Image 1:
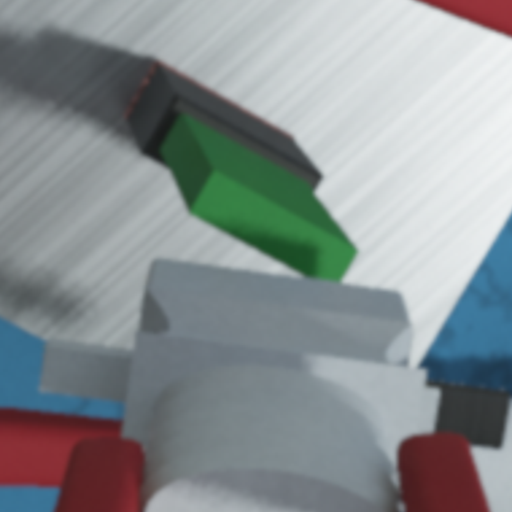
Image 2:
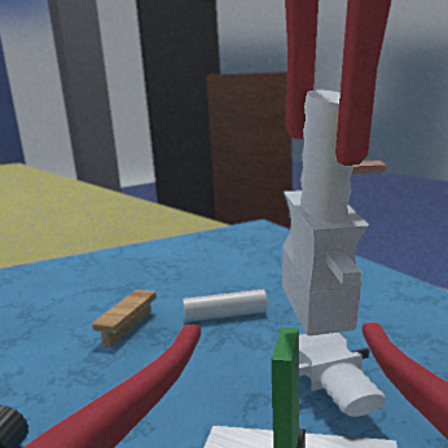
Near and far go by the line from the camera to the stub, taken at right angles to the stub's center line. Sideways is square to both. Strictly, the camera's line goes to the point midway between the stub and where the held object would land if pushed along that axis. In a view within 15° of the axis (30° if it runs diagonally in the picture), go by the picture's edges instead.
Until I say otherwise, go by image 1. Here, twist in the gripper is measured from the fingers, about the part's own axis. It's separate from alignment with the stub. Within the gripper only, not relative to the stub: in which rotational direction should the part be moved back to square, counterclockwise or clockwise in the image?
Counterclockwise

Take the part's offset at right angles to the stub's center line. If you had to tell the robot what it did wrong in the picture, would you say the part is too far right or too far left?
I'd say it's too far left.

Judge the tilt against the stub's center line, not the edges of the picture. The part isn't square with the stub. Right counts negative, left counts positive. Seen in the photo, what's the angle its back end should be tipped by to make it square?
-6°

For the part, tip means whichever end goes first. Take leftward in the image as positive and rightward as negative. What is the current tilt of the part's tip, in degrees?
-6°

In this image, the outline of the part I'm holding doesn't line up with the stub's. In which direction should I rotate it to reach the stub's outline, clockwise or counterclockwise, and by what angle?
Clockwise, 22°.

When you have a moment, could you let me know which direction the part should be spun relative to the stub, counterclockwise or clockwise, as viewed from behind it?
Clockwise

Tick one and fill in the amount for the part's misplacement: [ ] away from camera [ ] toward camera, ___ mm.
Away from camera, 6 mm

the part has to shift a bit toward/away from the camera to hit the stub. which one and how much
toward, 6 mm

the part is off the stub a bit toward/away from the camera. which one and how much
away, 6 mm

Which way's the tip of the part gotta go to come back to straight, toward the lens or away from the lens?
Toward

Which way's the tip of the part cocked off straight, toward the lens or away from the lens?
Away
